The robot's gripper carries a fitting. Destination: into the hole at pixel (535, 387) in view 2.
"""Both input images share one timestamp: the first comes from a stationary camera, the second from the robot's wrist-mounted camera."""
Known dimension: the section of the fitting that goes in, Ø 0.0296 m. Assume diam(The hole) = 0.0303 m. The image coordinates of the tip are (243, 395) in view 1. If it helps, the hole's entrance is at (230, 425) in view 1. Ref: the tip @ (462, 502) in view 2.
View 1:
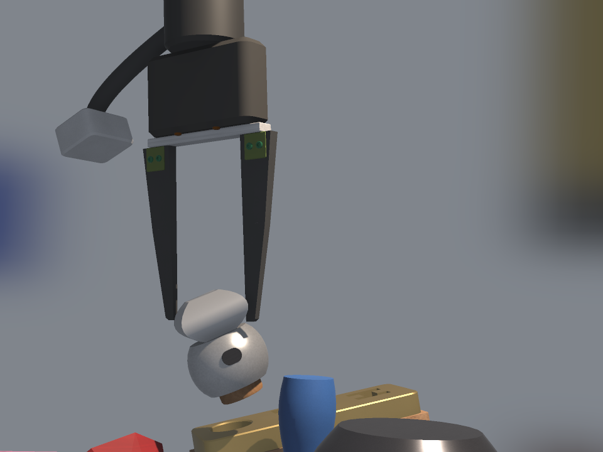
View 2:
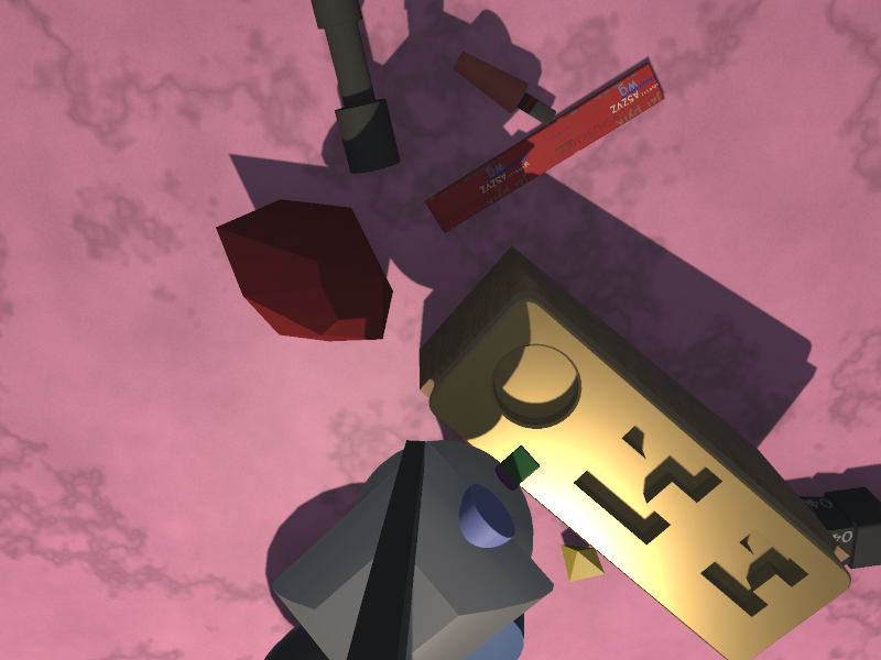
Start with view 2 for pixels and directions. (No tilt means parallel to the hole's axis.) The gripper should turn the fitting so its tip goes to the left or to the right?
So the tip goes to the left.
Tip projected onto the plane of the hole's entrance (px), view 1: (249, 433)
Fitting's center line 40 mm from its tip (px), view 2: (427, 552)
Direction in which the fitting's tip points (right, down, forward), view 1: [0.38, 0.92, 0.01]

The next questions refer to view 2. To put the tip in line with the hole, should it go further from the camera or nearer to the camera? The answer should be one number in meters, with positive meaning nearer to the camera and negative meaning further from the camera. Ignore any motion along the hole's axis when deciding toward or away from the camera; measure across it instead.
0.0341
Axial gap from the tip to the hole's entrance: 0.0258 m

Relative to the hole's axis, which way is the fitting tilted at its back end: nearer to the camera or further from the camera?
Nearer

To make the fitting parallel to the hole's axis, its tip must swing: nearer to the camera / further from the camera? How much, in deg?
Nearer, 10 degrees
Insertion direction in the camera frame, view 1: [0.16, 0.99, -0.03]
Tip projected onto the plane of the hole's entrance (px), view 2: (469, 466)
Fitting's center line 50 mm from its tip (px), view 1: (214, 326)
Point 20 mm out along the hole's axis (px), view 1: (226, 397)
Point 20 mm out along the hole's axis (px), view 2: (536, 408)

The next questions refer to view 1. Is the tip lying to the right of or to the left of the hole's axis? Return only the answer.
Right

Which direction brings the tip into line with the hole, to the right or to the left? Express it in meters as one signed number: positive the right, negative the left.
-0.0116

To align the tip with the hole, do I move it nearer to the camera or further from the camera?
Further

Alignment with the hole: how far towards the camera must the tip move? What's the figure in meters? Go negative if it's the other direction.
-0.0382
